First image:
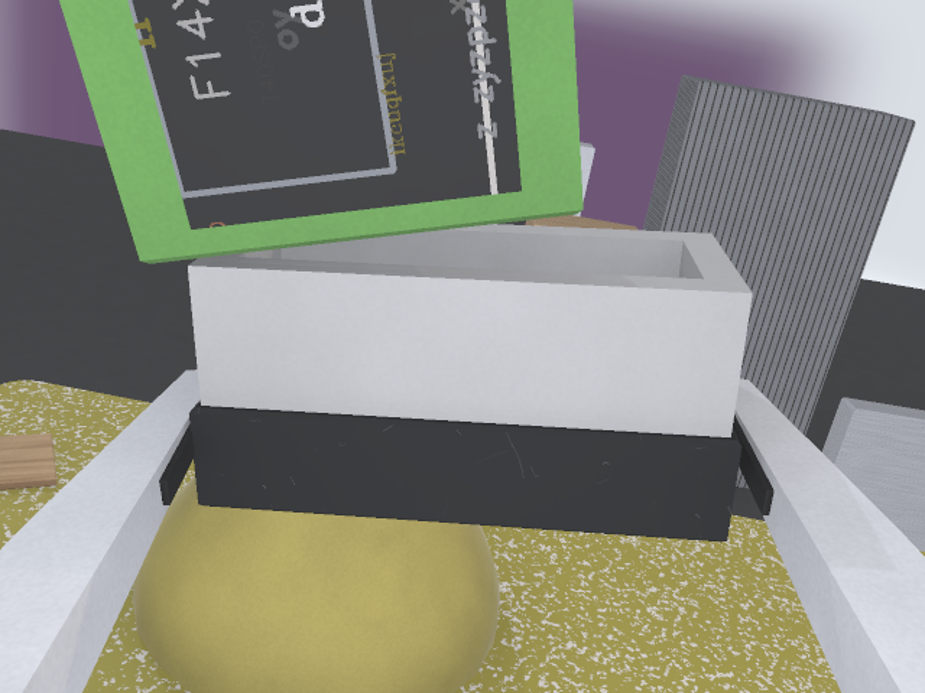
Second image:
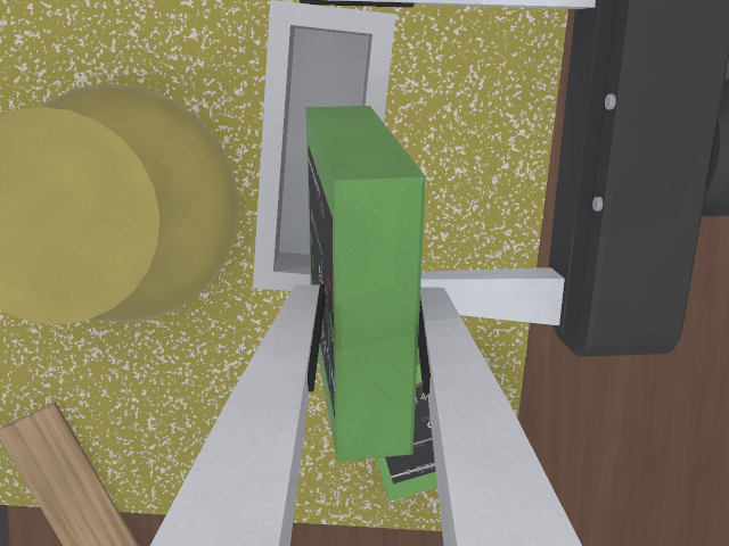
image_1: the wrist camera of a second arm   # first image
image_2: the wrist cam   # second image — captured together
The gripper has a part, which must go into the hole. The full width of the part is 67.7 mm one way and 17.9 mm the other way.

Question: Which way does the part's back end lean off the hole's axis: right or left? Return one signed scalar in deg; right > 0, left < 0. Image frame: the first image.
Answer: -8

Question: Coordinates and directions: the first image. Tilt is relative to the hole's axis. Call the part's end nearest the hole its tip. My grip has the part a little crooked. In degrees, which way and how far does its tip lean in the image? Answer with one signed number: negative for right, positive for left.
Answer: -8°

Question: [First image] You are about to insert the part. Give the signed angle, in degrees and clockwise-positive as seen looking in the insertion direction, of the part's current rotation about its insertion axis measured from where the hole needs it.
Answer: -6°

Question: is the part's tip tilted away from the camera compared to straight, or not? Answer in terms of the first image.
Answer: yes

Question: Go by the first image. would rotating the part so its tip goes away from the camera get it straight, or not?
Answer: no

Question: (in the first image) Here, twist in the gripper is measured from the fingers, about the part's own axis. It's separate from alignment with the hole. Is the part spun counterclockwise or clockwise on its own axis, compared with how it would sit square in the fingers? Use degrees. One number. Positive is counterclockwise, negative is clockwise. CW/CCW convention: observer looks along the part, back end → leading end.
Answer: 0

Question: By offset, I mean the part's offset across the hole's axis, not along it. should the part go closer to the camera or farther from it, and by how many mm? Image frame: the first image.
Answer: farther from the camera, 4.6 mm

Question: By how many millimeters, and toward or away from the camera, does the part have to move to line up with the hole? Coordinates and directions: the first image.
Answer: 4.6 mm away from the camera.

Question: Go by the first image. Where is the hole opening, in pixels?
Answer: (472,248)

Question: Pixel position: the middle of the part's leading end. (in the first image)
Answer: (365,221)

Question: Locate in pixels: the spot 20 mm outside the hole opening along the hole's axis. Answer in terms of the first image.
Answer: (475,127)

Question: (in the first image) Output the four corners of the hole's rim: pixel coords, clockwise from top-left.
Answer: (238,256), (279,222), (683,240), (704,279)

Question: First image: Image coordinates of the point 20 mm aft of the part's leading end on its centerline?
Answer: (343,95)

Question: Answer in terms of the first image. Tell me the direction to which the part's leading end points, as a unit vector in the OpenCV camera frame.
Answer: [0.11, 0.87, 0.47]

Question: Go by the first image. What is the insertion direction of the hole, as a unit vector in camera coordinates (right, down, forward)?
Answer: [-0.02, 0.93, 0.37]

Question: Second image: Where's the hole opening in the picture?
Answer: (320,158)

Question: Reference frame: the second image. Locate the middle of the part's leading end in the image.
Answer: (338,219)

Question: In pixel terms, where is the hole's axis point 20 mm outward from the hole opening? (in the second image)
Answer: (319,168)

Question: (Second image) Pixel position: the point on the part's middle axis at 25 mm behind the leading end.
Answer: (350,252)

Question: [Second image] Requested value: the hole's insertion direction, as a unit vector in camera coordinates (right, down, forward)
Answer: [-0.04, -0.30, 0.95]

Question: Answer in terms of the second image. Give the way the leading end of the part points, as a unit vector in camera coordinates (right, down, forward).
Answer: [-0.16, -0.42, 0.89]

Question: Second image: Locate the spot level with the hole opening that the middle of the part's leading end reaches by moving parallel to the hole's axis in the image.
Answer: (338,215)

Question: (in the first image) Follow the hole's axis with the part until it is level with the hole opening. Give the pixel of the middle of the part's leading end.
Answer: (365,254)

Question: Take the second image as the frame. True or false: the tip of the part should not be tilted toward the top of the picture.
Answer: True

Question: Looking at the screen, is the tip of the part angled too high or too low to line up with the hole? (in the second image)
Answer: Too high
